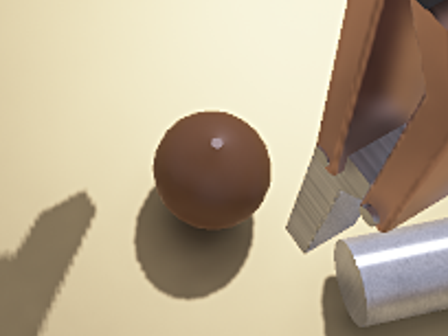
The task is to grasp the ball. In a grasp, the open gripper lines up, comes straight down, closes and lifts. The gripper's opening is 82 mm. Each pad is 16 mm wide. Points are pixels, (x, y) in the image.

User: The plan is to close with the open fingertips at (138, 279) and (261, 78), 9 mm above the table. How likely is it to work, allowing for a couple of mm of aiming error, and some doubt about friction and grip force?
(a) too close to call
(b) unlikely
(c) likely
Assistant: c
